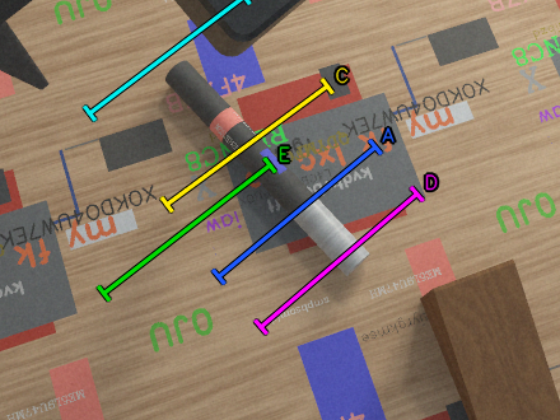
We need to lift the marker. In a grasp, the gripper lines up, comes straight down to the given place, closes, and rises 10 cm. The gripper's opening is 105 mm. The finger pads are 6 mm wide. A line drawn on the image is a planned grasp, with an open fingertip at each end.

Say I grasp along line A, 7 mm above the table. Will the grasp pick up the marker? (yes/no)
yes
